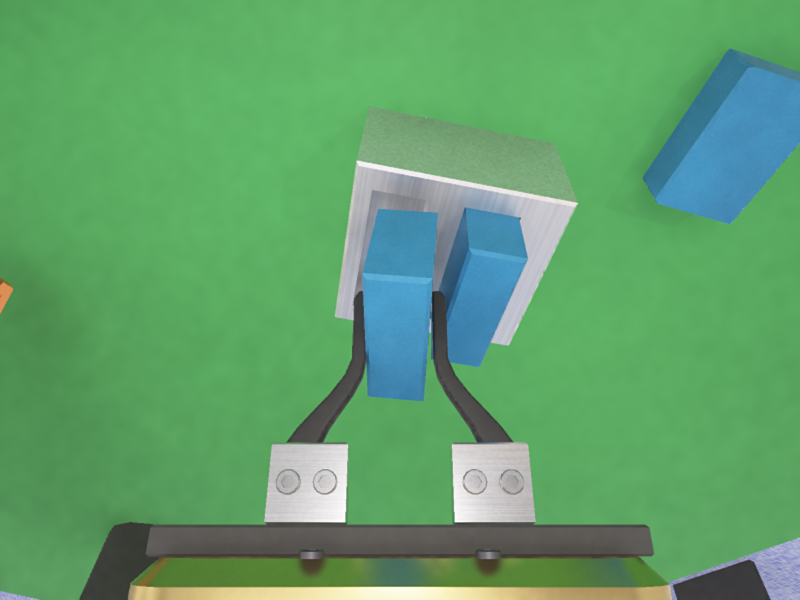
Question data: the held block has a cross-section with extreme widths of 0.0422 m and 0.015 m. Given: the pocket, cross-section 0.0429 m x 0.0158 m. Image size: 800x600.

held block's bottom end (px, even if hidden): (406, 274)
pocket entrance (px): (387, 257)
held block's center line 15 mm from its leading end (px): (401, 310)
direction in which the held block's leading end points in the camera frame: [0.10, -0.66, 0.74]
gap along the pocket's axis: 9.5 mm
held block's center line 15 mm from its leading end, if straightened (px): (404, 311)
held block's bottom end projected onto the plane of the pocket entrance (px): (407, 253)
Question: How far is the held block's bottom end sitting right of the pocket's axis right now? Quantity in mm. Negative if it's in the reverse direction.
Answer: 5.6
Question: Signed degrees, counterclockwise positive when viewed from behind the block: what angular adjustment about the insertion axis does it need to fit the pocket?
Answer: -10
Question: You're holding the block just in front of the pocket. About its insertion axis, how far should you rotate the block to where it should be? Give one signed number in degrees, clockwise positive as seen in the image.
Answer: +10°
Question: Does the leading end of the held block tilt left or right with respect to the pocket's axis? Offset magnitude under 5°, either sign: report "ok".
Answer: ok
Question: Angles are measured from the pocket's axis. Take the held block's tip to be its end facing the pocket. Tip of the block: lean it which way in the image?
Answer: Left
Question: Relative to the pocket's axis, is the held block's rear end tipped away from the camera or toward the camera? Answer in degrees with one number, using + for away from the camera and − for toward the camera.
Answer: 0
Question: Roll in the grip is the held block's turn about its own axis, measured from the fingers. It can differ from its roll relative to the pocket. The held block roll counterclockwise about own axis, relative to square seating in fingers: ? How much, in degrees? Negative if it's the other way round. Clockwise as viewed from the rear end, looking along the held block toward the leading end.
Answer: -1
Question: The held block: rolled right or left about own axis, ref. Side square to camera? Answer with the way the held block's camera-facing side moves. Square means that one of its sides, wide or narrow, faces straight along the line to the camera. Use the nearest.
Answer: left
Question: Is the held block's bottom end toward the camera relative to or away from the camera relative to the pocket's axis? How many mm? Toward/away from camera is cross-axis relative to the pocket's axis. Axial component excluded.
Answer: toward, 2.2 mm
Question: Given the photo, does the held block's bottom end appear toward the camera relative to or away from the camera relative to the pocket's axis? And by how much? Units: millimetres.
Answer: toward, 2.2 mm
